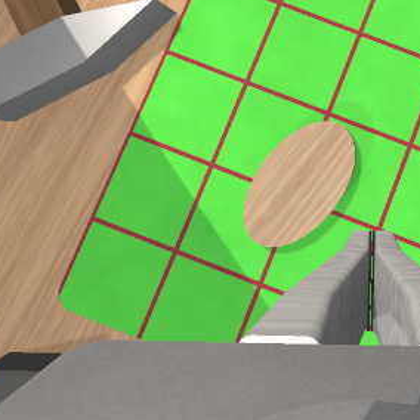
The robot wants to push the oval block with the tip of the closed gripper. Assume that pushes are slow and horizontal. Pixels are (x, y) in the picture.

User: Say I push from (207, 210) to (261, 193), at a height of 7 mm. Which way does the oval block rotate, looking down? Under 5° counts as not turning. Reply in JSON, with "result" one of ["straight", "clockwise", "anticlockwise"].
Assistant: {"result": "straight"}
